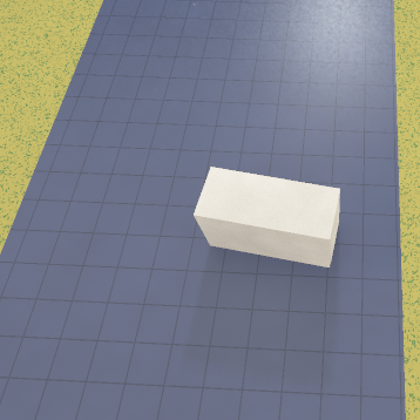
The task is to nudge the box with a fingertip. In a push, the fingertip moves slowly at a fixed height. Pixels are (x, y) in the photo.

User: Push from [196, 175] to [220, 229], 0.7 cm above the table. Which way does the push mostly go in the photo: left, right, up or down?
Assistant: down

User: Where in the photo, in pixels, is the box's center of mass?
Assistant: [271, 218]

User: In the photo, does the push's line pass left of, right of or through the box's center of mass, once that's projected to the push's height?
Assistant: Left of it

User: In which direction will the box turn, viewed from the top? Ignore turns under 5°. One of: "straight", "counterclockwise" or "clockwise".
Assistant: counterclockwise
